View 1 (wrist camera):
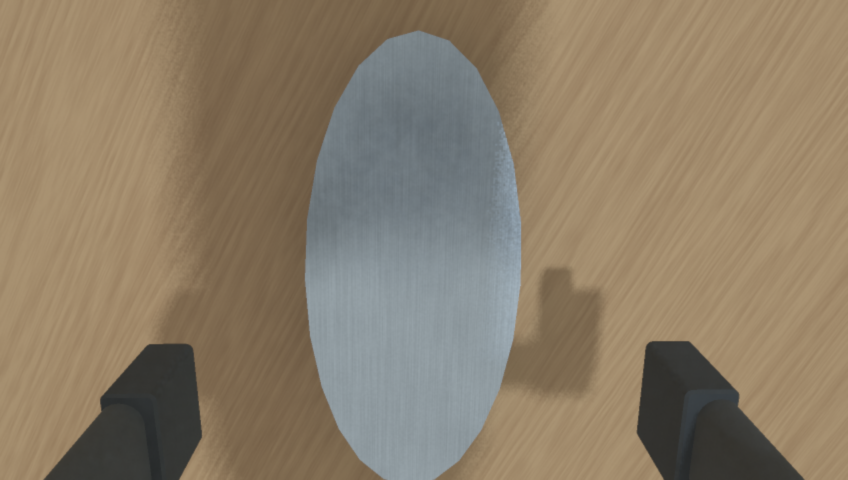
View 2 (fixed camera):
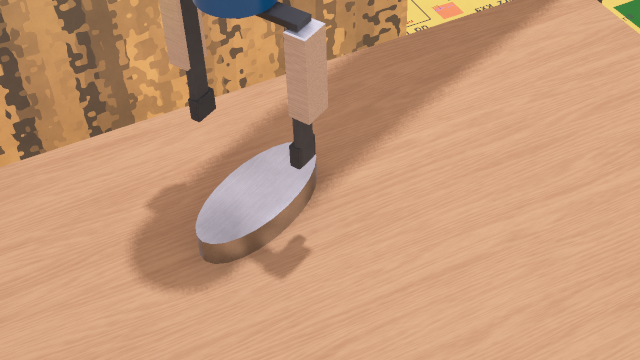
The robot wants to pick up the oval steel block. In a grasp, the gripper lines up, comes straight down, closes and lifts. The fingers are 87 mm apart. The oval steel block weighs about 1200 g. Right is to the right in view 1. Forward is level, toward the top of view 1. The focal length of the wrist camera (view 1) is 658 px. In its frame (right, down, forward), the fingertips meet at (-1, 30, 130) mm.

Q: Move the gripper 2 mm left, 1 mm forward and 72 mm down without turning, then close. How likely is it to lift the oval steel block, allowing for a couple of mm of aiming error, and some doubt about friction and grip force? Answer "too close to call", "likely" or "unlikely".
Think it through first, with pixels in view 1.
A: Open fingertips: (264, 268) and (553, 267)
Their height above the table: 12 mm
Way in: clear.
The fingers overlap it by 11 mm from their tips.
Width at the pads: 61 mm
Once gripped, the pads press on it head-on.
Weight: about 1200 g
Center of mass: (413, 267), 1 mm horizontally from the middle of where it's gripped
The pads can hold that.
Answer: likely

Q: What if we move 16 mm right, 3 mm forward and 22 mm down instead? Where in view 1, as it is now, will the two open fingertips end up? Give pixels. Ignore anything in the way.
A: (299, 330) and (679, 328)
